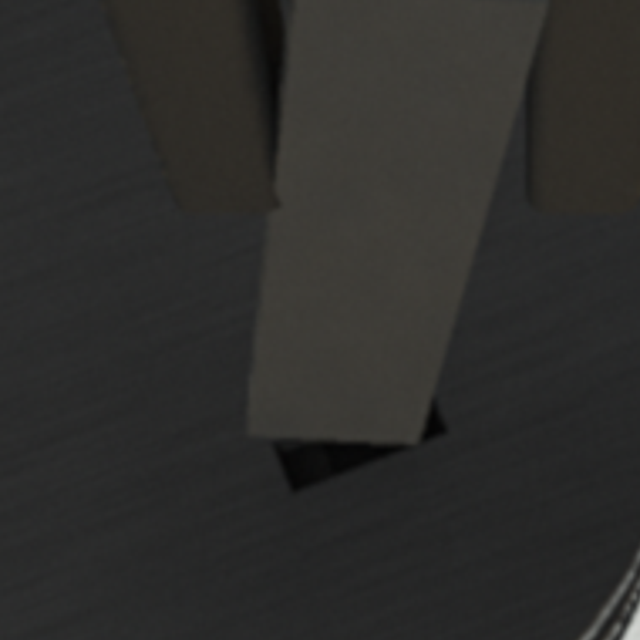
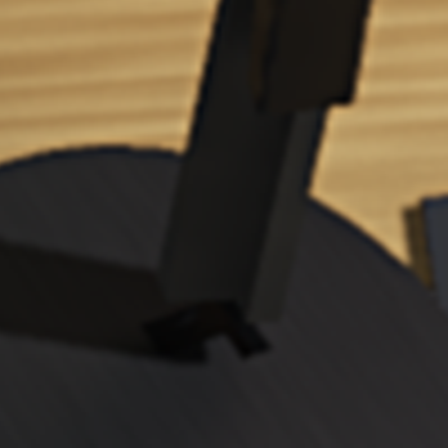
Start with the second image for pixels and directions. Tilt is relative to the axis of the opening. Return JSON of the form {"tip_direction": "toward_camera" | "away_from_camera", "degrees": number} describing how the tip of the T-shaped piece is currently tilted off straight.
{"tip_direction": "toward_camera", "degrees": 6}
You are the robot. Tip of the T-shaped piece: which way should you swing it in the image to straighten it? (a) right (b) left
b
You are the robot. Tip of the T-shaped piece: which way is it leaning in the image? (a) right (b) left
a
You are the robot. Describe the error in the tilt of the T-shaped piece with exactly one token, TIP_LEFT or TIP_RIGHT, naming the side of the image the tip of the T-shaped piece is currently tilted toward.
TIP_RIGHT
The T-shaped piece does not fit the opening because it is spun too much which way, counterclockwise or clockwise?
clockwise
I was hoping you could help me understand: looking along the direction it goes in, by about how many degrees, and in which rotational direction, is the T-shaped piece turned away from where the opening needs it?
22° clockwise
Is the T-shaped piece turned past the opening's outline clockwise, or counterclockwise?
clockwise
